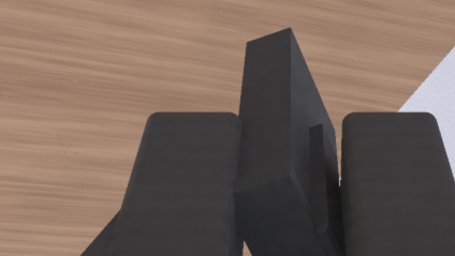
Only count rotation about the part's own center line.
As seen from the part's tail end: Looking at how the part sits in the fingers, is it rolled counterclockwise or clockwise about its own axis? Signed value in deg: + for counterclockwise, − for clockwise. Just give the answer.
21.0

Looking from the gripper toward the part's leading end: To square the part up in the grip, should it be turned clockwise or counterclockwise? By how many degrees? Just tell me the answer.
clockwise, 21.0 degrees

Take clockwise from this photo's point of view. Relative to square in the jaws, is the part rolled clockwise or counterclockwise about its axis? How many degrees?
counterclockwise, 21.0 degrees

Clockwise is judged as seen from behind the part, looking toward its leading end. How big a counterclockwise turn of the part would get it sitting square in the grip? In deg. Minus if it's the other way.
-21.0
